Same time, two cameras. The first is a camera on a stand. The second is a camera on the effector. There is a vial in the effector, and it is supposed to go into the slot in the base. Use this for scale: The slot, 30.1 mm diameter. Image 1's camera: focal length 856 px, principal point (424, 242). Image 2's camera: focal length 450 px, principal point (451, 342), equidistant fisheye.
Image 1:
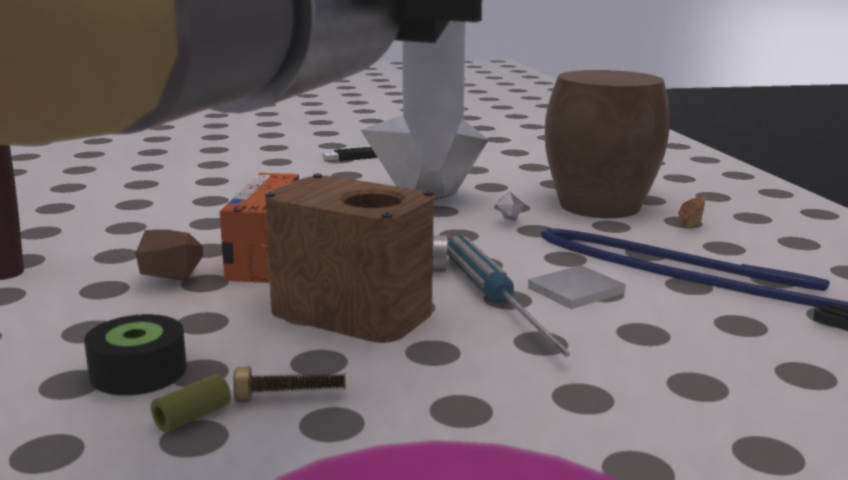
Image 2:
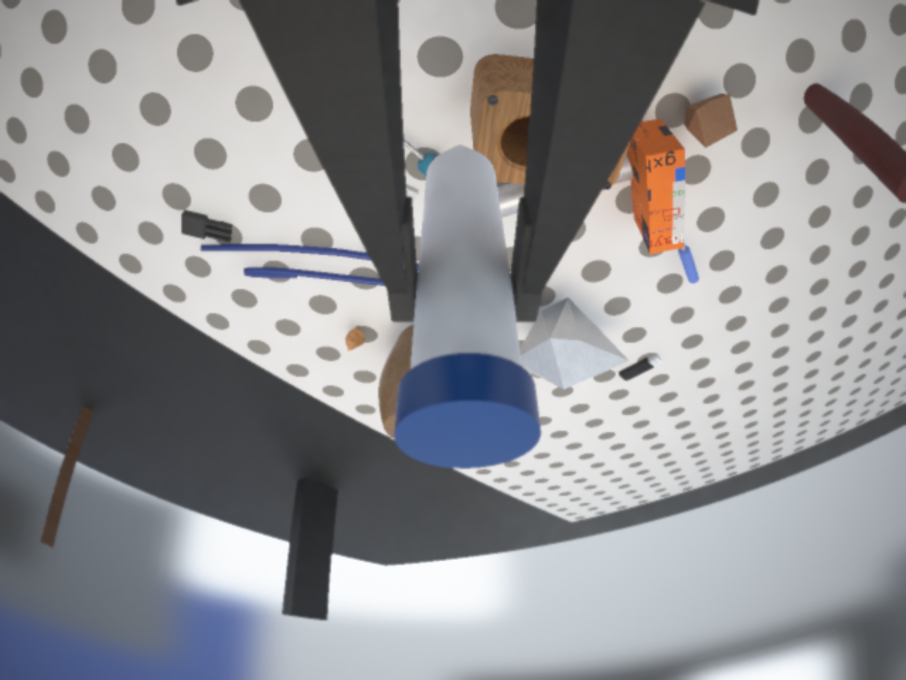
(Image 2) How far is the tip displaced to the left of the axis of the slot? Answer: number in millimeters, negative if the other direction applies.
34.3
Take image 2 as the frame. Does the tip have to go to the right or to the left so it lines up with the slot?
Right
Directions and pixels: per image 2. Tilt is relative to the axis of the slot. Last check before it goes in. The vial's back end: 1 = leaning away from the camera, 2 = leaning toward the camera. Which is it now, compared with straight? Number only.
2
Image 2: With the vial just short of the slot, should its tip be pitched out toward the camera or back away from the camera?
Out toward the camera
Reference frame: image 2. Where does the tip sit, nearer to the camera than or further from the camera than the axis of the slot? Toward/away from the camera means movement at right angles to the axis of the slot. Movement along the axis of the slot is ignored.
Nearer
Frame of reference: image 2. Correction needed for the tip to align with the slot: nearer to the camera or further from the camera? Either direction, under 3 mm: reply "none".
Further
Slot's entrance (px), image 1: (372, 198)
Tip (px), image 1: (433, 168)
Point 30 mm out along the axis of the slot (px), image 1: (372, 141)
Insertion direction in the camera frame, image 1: [-0.01, 0.94, 0.34]
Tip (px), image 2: (460, 151)
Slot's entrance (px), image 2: (530, 143)
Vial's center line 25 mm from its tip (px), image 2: (460, 177)
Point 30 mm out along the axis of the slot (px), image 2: (539, 173)
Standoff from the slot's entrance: 21.7 mm
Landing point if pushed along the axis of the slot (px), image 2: (459, 131)
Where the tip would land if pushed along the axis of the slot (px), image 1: (432, 210)
